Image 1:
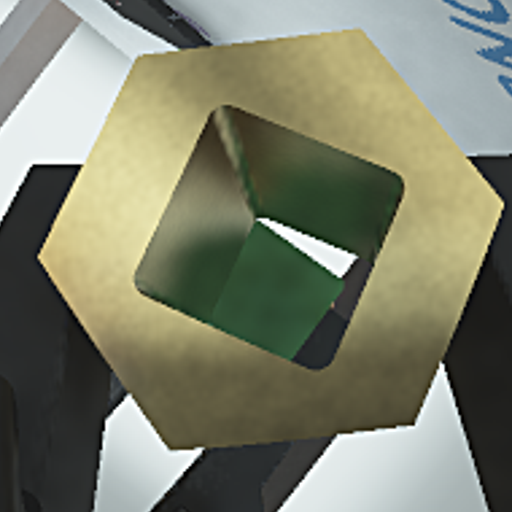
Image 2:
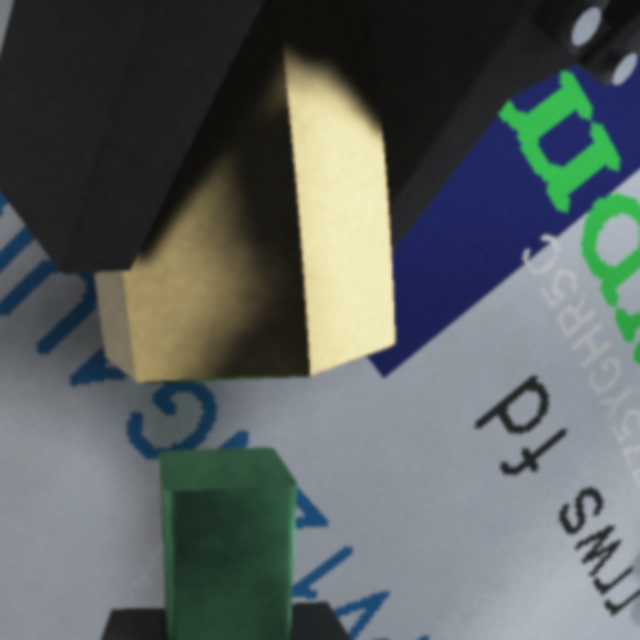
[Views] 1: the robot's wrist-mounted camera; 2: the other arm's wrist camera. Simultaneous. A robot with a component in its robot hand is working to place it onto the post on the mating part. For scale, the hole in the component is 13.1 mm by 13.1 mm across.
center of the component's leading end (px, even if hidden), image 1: (290, 299)
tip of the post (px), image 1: (268, 295)
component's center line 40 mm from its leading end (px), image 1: (270, 236)
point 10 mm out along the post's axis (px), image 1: (270, 289)
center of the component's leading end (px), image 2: (245, 351)
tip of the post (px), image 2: (223, 467)
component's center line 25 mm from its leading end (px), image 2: (220, 96)
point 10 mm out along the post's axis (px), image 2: (223, 369)
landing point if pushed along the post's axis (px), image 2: (244, 465)
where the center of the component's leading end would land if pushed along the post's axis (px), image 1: (285, 305)

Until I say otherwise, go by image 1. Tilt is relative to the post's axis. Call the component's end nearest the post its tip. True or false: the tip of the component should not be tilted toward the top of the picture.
False

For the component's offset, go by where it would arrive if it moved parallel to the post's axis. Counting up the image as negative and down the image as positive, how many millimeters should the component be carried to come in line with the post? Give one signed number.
-1.1 mm

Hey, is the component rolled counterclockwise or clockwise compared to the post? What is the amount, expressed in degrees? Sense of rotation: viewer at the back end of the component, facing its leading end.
counterclockwise, 12°

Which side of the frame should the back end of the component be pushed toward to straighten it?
Right

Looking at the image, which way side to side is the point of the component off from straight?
Right
